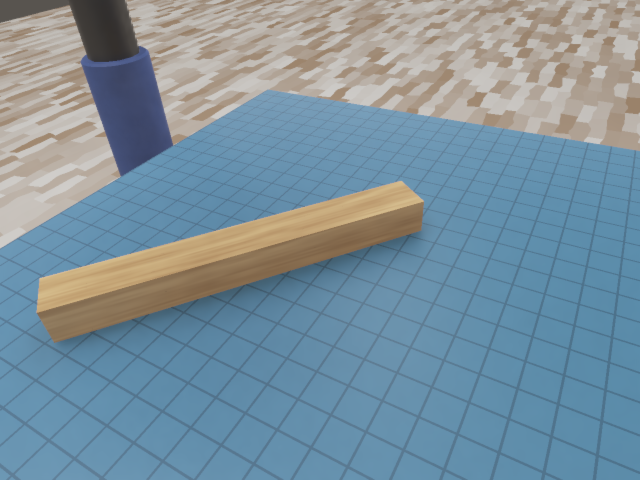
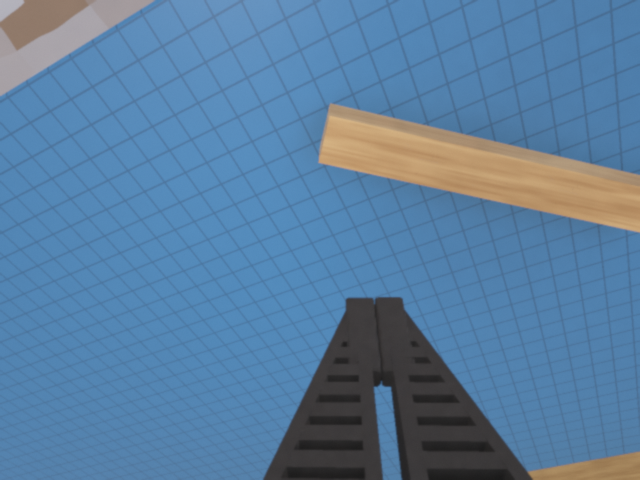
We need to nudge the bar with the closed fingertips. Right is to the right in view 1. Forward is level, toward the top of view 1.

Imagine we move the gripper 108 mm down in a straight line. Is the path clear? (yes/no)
yes
